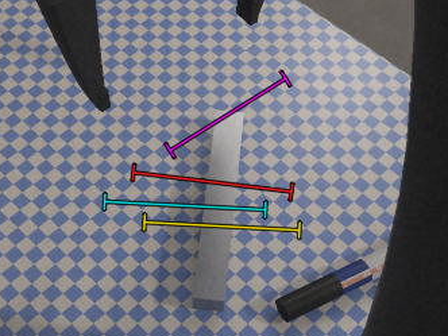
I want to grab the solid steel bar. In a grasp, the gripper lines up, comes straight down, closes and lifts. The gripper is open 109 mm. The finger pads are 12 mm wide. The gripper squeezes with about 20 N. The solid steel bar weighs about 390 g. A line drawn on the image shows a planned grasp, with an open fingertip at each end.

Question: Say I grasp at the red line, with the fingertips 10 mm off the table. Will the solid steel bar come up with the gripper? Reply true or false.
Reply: true
